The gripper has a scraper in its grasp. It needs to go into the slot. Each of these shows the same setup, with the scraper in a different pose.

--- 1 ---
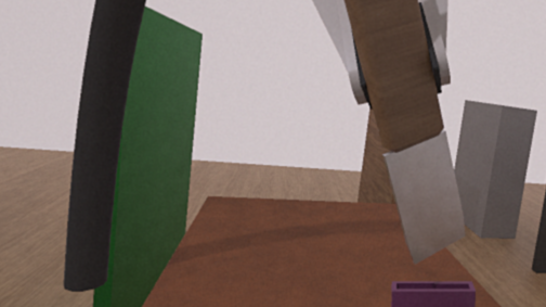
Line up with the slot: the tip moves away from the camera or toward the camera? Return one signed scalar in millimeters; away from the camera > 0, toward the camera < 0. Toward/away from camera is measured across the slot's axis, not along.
-1
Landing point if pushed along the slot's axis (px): (439, 285)
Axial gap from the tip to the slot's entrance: 12 mm

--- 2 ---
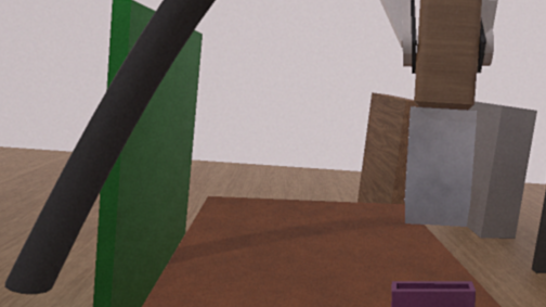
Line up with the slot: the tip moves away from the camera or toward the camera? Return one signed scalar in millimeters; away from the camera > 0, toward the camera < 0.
-2
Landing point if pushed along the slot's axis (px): (434, 284)
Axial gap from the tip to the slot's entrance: 20 mm

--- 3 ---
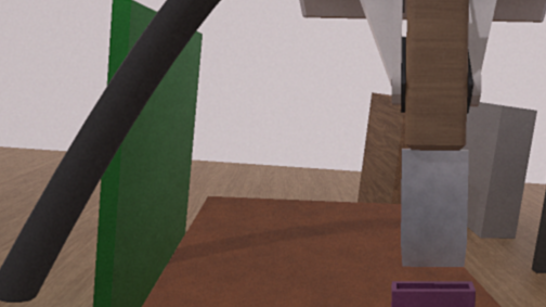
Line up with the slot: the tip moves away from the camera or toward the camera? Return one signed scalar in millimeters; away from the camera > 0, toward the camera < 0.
0
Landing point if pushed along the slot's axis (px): (432, 286)
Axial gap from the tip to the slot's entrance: 7 mm

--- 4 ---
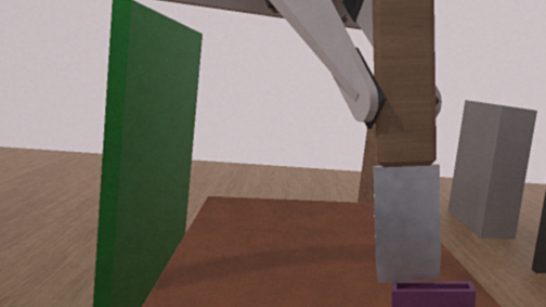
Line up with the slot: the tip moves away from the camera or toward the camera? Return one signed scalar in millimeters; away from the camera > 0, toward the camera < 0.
-1
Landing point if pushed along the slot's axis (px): (408, 284)
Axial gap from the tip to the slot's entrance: 2 mm

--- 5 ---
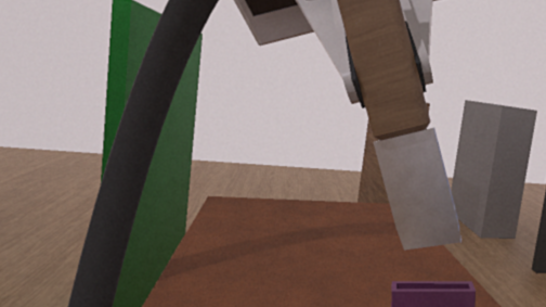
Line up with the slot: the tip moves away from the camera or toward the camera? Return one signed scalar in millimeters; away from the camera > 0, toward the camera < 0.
-2
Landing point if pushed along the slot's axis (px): (431, 283)
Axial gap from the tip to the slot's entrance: 13 mm

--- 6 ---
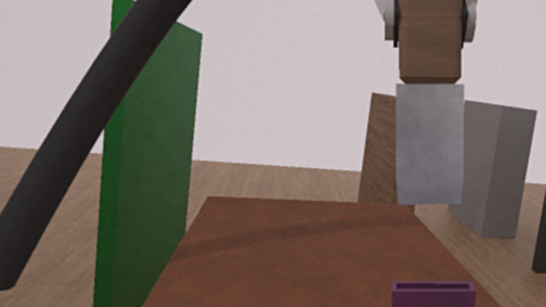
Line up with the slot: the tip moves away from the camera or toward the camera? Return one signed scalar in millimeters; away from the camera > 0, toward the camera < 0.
2
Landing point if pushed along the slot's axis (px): (428, 288)
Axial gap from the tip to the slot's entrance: 28 mm

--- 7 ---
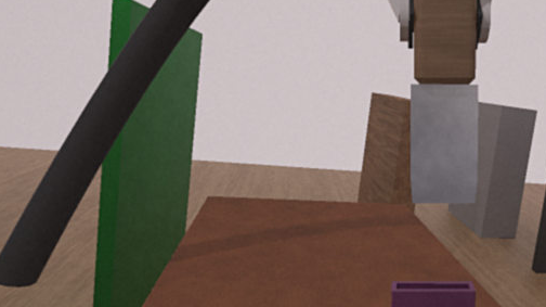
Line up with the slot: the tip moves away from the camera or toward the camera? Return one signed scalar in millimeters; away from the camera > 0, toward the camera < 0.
0
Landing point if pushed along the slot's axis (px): (442, 286)
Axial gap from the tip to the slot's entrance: 28 mm

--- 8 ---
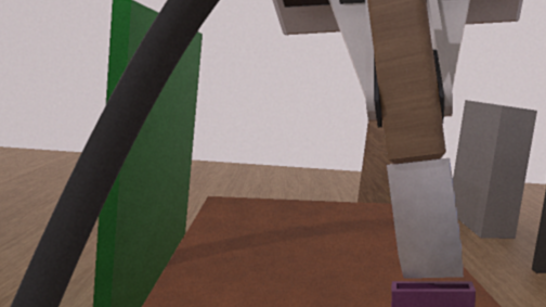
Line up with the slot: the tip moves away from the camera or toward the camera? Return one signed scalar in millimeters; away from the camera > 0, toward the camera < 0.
0
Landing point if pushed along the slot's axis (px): (432, 286)
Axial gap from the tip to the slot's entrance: 3 mm
